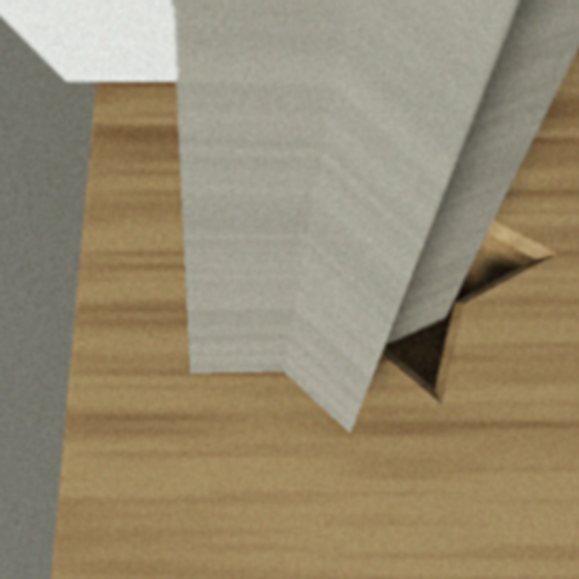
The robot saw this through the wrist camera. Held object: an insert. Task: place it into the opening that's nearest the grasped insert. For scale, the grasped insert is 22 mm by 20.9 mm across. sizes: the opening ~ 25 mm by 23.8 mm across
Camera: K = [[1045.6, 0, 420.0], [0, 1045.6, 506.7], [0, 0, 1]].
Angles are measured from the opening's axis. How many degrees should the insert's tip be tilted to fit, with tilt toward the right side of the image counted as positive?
11°
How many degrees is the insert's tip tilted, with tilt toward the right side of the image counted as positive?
-11°
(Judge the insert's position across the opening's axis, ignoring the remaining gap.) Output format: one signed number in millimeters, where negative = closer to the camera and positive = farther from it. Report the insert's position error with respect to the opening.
-5.7
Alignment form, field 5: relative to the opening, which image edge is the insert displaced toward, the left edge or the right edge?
Left edge
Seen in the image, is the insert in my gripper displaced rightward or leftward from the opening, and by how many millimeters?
Leftward, 7.3 mm
